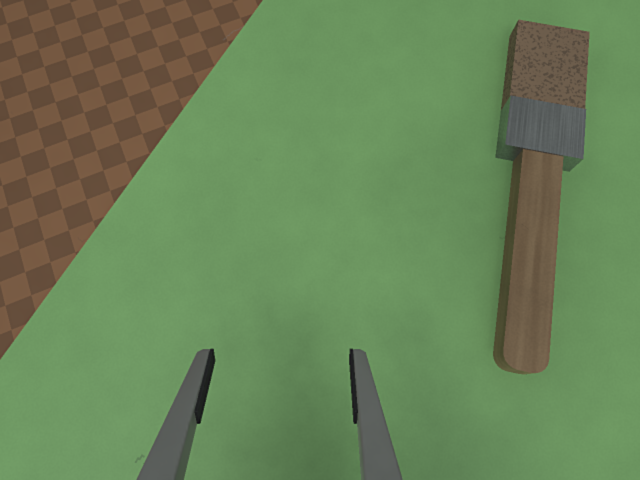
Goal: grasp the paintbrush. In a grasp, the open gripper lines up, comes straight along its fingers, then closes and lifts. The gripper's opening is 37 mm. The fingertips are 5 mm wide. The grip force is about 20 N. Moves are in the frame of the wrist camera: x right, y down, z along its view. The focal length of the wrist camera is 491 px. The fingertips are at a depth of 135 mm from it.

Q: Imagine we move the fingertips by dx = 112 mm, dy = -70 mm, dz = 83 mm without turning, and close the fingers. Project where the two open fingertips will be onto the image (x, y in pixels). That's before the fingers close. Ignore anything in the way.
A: (506, 153) and (589, 153)

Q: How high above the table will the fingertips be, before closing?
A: 13 mm

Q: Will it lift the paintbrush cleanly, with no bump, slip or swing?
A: No
